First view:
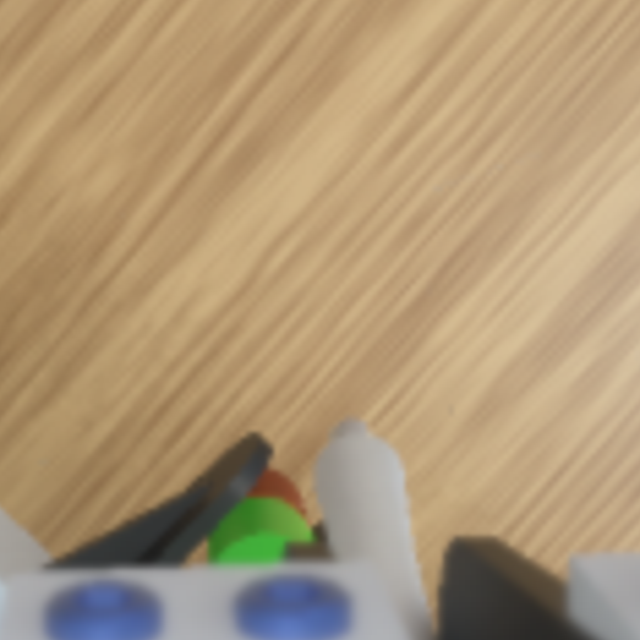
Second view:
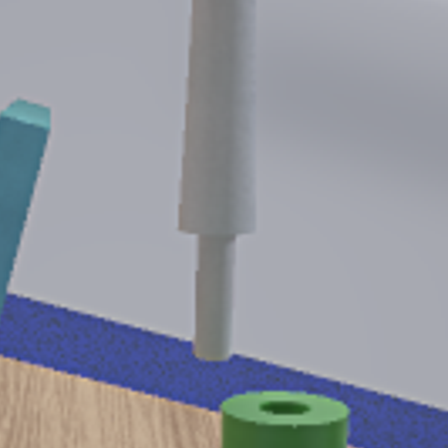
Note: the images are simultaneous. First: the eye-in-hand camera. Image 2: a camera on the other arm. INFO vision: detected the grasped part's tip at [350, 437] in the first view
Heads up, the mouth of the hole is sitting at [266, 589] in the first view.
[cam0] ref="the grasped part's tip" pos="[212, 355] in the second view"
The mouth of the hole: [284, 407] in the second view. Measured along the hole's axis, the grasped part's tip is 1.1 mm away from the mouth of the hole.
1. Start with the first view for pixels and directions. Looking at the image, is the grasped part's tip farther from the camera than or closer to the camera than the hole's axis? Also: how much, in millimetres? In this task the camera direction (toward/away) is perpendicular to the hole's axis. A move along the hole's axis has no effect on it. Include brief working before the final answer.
The first view: tip at [350, 437], hole at [266, 589]
The second view: tip at [212, 355], hole at [284, 407]
Let g be the gap along the axis, d the offset away from the first view's camera, and s the offset to the right in the first view
s ≈ 12.3 mm
In the first view it looks -14.0 mm out along the axis: 0.3 g + 0.95 d - 0.11 s = -14.0
In the second view it looks 5.4 mm out along the axis: 0.96 g - 0.1 d + 0.25 s = 5.4
Solving: g = 1.0 mm, d = -13.6 mm
So: Closer, 13.6 mm
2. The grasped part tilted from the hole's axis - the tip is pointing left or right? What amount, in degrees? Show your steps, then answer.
Tip at [350, 437]
30 mm back along its center line: [368, 530]
If it were straight, that would be at [384, 513]
The difference has a component of 19.0 px left
At about 11.95 px/mm, that's 19.0 / 11.95 = 1.6 mm
Its tail end leans asin(1.6 / 30) = 3° that way, so its tip points right
So: Right, 3°
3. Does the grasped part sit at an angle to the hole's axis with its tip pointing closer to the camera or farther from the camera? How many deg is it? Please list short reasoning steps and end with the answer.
If it were straight, the grasped part would be seen about 13° from end-on
It's seen about 15° from end-on
Its tail end leans 15 - 13 = 2° farther from the camera, so its tip points closer to the camera
So: Closer, 2°
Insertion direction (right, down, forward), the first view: [0.02, -0.16, 0.99]
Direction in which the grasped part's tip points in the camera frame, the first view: [0.06, -0.20, 0.98]
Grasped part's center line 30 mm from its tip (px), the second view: [221, 76]
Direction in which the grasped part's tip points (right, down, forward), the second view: [0.00, 0.95, 0.30]
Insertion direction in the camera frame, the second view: [0.00, 0.97, 0.24]
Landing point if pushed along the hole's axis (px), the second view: [212, 365]
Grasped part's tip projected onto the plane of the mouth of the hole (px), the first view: [349, 435]
